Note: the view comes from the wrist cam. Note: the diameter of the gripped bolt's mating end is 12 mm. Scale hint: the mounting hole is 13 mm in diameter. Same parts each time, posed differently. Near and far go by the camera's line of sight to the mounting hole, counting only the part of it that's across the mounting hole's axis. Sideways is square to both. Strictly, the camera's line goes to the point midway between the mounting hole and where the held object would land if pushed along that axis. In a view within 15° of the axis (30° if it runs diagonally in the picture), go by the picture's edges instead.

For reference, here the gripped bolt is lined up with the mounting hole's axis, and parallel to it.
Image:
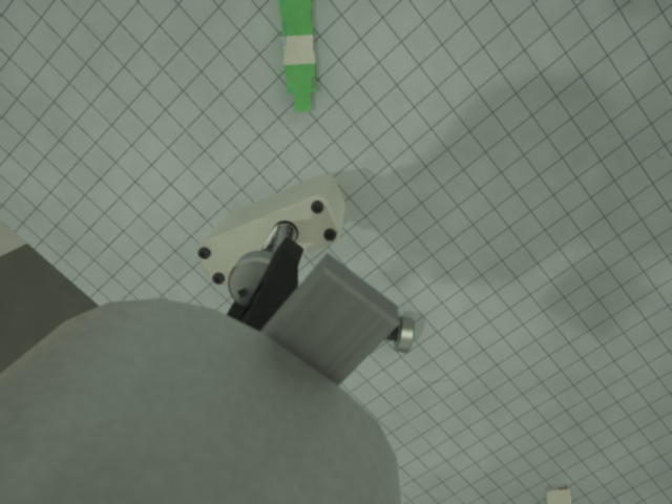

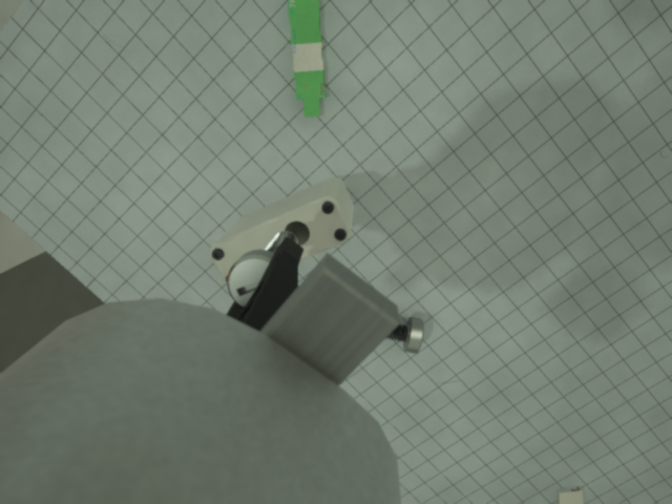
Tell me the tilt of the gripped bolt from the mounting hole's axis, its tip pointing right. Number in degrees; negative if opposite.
2
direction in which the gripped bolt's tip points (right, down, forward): [0.07, -0.28, 0.96]

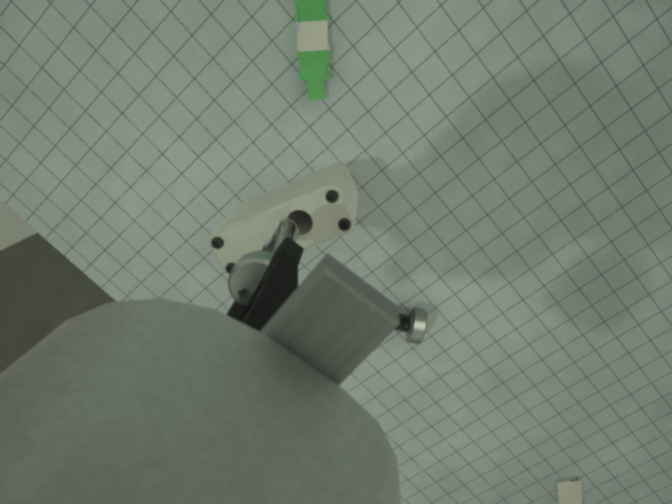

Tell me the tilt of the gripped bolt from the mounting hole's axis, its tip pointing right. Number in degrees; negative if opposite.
0
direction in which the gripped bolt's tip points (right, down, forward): [0.07, -0.39, 0.92]

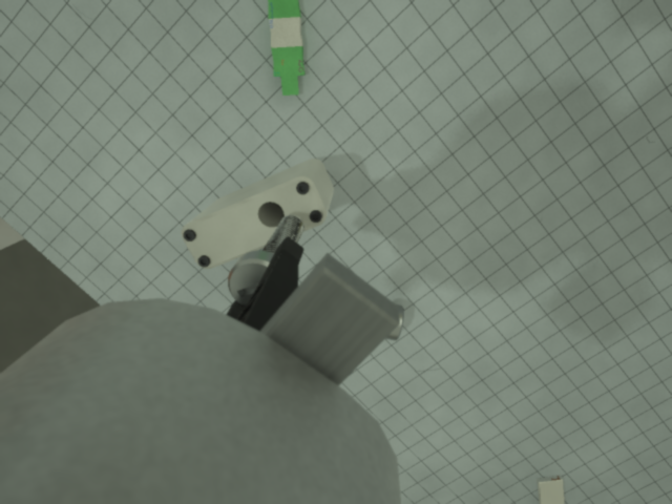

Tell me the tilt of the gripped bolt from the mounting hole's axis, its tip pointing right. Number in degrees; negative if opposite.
1
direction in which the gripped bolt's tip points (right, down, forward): [0.12, -0.43, 0.90]
